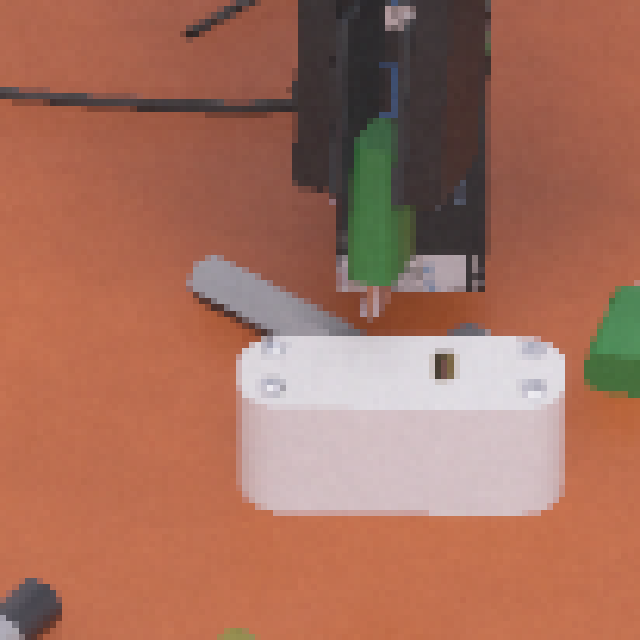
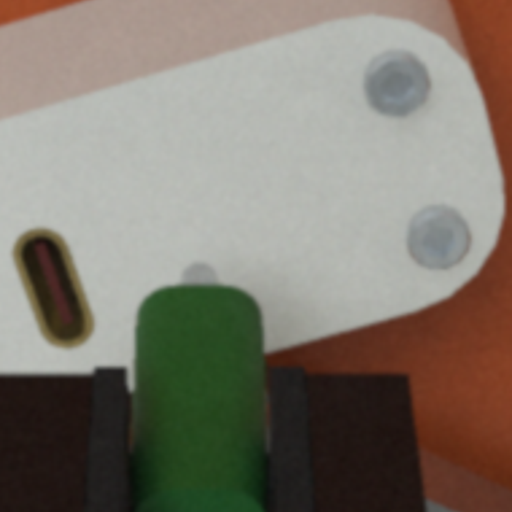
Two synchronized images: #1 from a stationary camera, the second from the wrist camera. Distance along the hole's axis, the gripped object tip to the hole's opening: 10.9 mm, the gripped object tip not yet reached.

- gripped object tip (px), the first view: (377, 308)
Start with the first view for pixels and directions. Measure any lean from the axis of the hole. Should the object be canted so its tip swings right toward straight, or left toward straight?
Right
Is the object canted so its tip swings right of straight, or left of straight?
Left
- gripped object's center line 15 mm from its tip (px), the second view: (199, 431)
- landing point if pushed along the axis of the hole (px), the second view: (195, 247)
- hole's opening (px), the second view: (53, 289)
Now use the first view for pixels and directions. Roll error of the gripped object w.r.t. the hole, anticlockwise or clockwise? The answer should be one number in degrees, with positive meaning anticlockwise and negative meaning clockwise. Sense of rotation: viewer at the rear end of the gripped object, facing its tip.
-17
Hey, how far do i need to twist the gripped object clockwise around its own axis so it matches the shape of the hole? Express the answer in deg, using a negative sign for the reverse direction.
-17
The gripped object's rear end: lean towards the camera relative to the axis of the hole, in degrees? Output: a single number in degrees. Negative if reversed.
-3
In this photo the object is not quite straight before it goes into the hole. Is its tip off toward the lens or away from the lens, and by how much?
Toward the lens, 3°
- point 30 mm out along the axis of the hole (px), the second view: (43, 495)
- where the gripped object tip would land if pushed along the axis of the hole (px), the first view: (377, 365)
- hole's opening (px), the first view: (443, 366)
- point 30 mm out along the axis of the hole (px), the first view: (445, 204)
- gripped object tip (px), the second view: (199, 313)
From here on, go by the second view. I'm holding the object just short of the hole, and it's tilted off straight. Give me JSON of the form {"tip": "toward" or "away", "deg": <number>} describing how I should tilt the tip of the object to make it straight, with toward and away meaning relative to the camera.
{"tip": "away", "deg": 4}
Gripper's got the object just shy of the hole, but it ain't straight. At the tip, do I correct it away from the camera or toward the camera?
Away
